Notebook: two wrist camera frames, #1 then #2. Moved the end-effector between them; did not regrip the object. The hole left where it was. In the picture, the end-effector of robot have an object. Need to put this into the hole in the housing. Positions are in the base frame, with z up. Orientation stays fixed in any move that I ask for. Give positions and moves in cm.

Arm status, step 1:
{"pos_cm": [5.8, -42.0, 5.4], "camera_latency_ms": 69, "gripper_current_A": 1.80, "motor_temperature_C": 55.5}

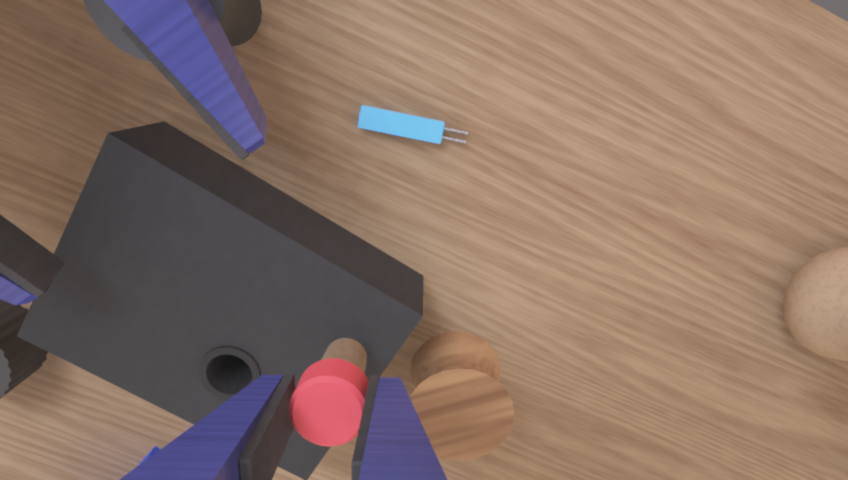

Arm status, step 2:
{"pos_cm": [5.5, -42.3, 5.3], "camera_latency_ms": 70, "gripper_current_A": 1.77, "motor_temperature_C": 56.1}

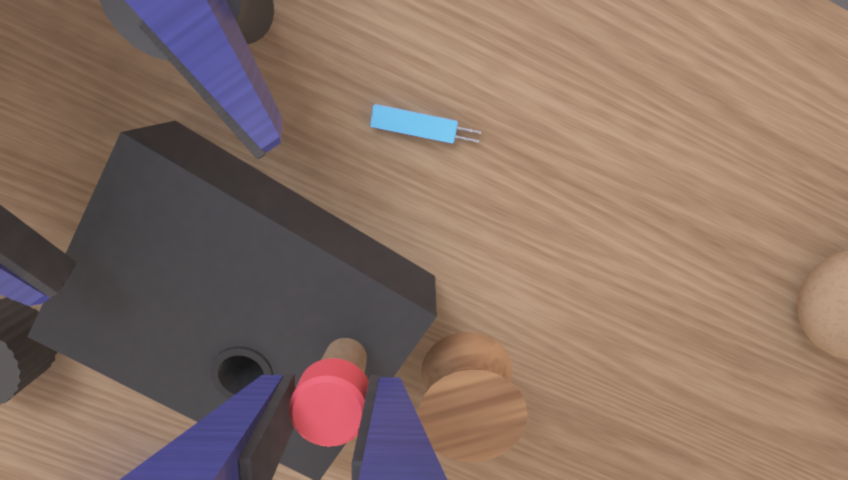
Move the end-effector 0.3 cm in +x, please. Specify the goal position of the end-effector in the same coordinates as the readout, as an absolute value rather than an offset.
[5.8, -42.3, 5.3]

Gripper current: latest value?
1.77 A
